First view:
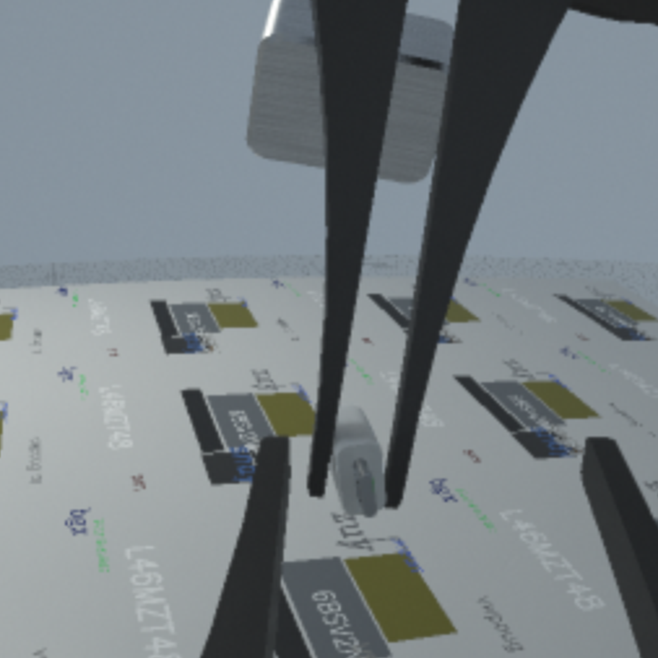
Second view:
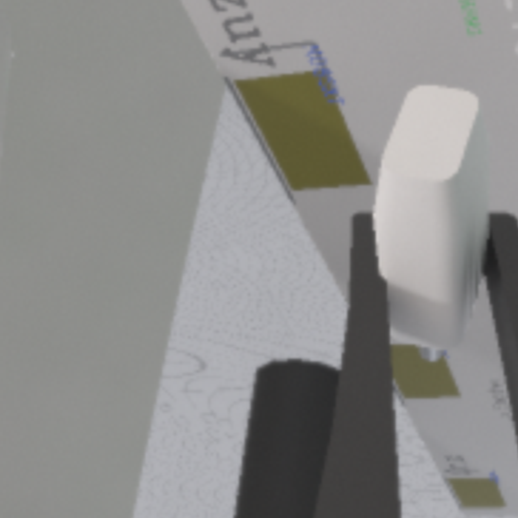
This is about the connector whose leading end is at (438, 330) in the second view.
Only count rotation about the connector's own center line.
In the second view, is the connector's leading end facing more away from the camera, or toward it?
Away

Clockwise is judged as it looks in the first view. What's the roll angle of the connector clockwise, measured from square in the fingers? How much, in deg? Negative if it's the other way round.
-18
